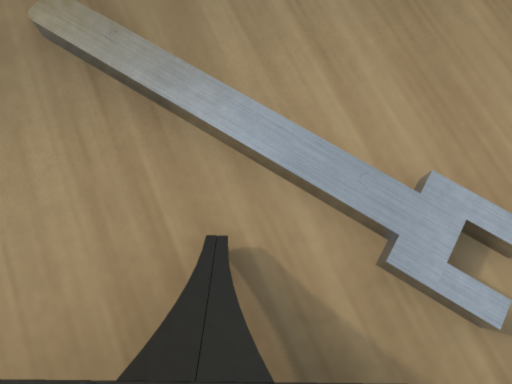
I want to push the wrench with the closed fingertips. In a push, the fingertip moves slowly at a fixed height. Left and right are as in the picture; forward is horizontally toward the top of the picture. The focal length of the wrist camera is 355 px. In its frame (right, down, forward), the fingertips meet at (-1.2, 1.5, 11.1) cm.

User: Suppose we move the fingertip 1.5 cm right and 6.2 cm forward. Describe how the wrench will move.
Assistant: It slides, and turns clockwise by about 15° (seen from above).

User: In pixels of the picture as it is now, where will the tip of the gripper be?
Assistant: (264, 72)
